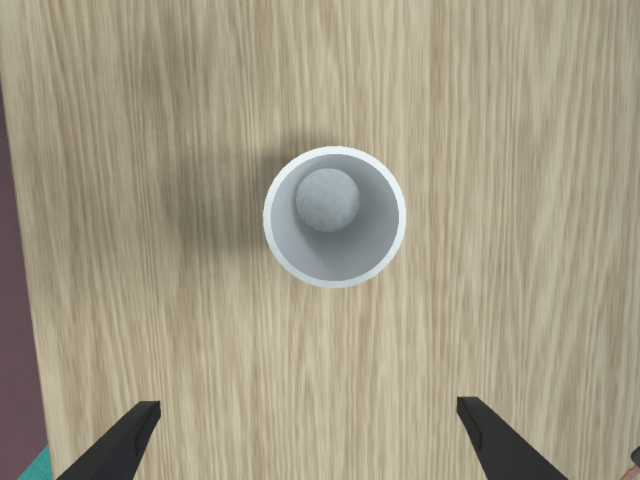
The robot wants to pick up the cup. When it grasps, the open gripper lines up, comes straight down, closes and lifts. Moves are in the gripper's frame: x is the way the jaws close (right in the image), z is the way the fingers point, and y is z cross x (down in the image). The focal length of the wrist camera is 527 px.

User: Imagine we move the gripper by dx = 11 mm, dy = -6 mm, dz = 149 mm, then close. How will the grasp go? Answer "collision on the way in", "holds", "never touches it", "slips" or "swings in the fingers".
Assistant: slips

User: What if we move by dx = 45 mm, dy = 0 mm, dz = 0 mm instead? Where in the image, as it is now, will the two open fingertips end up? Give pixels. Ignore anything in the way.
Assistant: (331, 406) and (624, 402)

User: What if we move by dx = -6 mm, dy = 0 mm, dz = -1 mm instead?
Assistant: (135, 410) and (434, 406)

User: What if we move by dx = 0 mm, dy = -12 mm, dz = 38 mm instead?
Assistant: (189, 318) and (426, 316)
